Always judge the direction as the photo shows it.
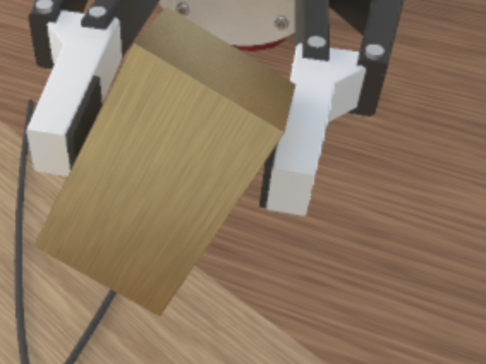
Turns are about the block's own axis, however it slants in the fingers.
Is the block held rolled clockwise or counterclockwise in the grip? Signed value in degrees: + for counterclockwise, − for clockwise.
-23
